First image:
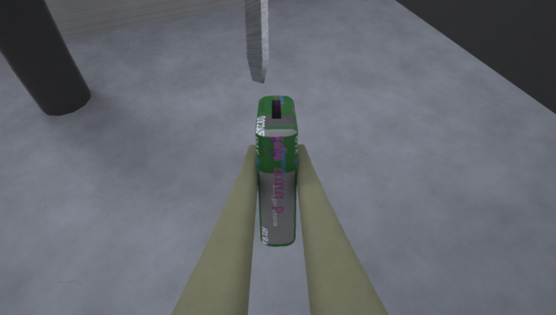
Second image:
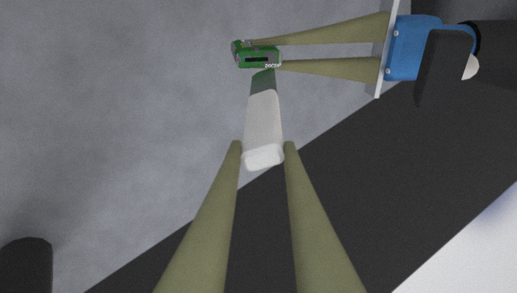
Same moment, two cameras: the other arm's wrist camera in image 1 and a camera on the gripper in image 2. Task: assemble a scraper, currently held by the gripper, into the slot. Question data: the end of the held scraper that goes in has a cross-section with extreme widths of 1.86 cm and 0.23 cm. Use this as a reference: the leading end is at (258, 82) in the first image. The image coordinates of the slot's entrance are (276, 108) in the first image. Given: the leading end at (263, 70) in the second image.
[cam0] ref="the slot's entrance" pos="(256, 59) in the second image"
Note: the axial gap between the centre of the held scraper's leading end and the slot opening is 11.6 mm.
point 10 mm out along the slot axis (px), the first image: (276, 83)
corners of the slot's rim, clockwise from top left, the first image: (272, 100), (280, 99), (281, 118), (271, 118)
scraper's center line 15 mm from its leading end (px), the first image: (256, 37)
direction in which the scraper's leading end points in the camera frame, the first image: [0.01, 0.95, 0.31]
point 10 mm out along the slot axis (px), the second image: (258, 62)
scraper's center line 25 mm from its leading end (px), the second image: (263, 80)
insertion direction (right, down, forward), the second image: [-0.17, -0.49, 0.86]
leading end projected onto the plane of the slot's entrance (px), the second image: (261, 67)
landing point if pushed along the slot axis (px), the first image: (259, 112)
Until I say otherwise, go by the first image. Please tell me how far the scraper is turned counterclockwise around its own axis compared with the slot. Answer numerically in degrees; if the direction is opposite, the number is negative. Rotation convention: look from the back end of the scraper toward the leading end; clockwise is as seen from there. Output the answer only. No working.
20.0
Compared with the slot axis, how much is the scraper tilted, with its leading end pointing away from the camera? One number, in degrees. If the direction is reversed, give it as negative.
-11.0
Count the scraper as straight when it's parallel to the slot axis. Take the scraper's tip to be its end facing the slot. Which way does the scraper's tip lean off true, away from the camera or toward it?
Toward
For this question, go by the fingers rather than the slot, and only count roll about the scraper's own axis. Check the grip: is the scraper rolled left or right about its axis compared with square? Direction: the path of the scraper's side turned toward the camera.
right
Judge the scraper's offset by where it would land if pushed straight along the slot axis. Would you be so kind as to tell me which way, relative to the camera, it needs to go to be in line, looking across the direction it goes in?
Away from the camera
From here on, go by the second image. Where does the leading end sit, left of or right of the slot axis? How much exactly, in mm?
3.9 mm right
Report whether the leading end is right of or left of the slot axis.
right
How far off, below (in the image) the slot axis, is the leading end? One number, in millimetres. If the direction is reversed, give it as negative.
6.5
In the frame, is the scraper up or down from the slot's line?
It's down from the line in the frame.
